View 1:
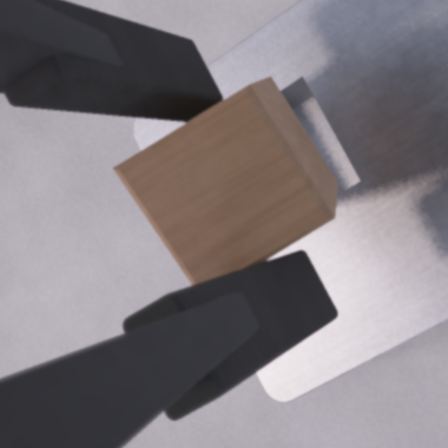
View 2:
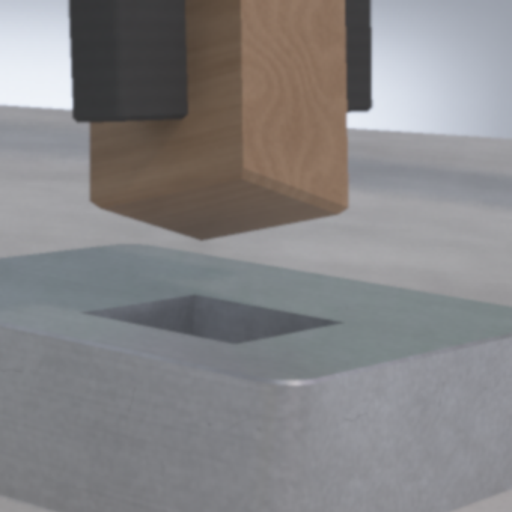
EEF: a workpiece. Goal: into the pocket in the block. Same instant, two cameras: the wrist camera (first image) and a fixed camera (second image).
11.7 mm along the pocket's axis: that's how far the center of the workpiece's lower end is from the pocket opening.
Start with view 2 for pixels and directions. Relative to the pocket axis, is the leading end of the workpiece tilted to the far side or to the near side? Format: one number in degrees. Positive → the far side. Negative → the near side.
-22

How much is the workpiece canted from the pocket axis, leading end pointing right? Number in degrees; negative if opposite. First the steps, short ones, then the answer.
Leading end at [220, 211]
20 mm back along its center line: [218, 34]
If it were straight, that would be at [233, 23]
The difference has a component of 14.5 px left
At about 9.28 px/mm, that's 14.5 / 9.28 = 1.6 mm
Its back end leans asin(1.6 / 20) = 5° that way, so its leading end points right
So: +5
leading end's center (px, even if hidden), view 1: [252, 161]
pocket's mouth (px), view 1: [284, 158]
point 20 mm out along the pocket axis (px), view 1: [225, 165]
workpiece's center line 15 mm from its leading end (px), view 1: [239, 176]
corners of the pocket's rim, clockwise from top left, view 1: [212, 136], [302, 76], [360, 181], [266, 237]
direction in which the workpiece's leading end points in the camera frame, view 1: [-0.07, -0.14, 0.99]
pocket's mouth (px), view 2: [213, 317]
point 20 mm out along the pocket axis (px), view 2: [226, 134]
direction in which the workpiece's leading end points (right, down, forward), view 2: [0.00, 0.99, -0.14]
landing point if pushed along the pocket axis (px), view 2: [212, 317]
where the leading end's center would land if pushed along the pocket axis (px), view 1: [284, 157]

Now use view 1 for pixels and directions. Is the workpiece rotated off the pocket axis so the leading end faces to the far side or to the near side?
far side
